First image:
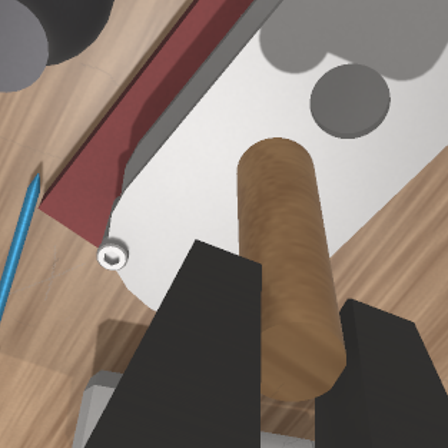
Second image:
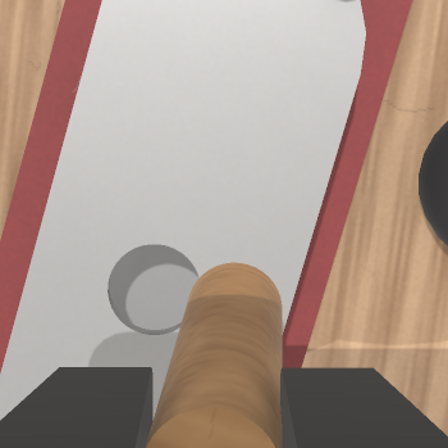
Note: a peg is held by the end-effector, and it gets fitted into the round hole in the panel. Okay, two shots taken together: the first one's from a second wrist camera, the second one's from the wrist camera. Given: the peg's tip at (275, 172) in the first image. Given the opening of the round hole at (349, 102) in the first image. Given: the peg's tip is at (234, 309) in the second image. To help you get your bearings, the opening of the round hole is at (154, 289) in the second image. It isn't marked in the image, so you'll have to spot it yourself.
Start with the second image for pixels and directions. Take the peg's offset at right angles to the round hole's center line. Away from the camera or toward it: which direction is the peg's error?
Toward the camera.
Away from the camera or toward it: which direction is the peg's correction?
Away from the camera.
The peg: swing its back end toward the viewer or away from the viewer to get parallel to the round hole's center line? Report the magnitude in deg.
0°
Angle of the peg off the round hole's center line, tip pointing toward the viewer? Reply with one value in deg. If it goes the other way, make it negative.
0
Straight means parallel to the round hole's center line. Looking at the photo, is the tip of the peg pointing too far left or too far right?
It's pointing too far right.
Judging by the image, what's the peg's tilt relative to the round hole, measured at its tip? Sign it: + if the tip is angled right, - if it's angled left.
3°
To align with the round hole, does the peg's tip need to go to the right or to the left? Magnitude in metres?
0.0100 m left
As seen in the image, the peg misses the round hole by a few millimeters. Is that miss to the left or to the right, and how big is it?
To the right, 10.0 mm
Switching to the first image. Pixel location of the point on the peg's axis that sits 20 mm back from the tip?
(283, 253)
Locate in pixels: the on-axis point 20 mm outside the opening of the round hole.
(358, 160)
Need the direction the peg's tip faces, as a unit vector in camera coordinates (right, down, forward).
[0.01, -0.60, 0.80]
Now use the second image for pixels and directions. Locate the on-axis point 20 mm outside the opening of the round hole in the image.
(143, 339)
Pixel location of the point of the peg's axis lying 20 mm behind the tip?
(225, 375)
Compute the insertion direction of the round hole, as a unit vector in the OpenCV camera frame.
[-0.02, -0.11, 0.99]
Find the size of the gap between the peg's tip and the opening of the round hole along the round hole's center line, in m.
0.0235
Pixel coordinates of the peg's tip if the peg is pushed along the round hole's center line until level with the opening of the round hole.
(232, 255)
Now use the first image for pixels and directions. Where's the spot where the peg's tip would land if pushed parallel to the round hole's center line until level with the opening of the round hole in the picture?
(276, 103)
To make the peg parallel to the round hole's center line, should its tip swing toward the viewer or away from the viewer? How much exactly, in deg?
2° away
